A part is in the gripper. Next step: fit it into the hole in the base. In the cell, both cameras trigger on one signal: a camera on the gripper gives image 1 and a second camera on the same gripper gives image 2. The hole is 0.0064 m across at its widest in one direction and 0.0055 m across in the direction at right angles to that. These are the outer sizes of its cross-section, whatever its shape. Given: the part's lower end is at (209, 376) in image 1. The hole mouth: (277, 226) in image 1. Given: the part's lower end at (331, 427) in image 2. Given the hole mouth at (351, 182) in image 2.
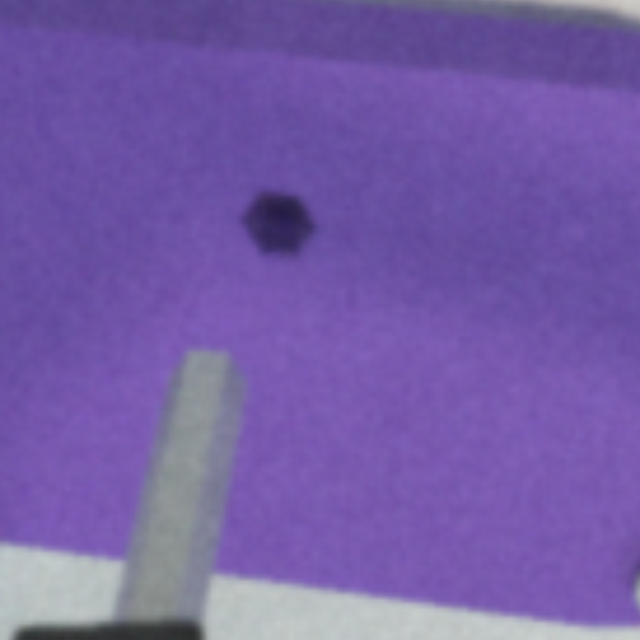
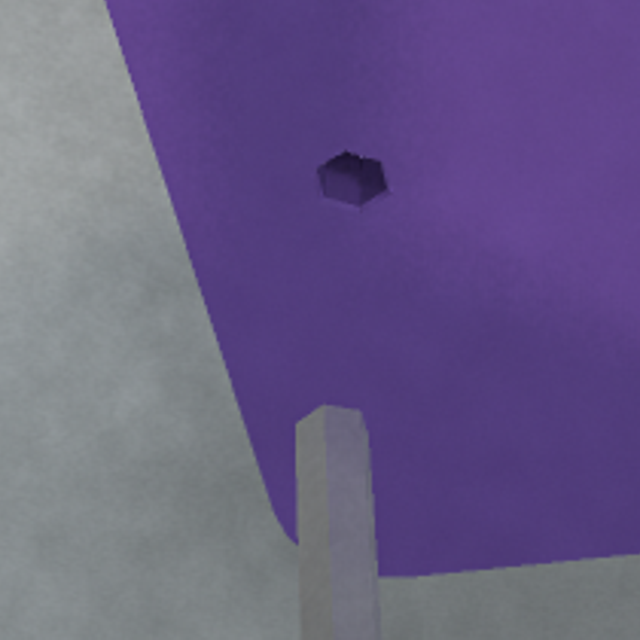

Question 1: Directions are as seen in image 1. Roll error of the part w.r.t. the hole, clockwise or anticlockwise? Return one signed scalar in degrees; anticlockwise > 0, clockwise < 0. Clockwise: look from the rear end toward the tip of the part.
1.0
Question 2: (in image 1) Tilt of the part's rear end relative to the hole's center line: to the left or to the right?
right
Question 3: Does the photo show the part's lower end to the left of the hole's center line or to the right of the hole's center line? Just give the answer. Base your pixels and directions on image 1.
left
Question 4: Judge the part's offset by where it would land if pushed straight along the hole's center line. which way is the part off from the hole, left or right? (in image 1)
left
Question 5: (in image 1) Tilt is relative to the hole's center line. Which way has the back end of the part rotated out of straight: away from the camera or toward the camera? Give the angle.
Away from the camera, 5.6°
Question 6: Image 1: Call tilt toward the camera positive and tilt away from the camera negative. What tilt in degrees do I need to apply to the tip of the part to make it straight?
-5.6°
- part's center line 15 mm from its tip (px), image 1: (177, 524)
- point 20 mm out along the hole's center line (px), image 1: (244, 356)
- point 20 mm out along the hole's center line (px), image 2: (338, 364)
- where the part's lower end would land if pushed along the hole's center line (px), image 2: (349, 201)
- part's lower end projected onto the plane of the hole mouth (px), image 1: (253, 216)
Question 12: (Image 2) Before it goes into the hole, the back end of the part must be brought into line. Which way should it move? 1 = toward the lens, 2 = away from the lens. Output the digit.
2
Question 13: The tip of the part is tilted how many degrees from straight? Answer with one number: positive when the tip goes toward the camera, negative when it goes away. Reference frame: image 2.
-2.6°
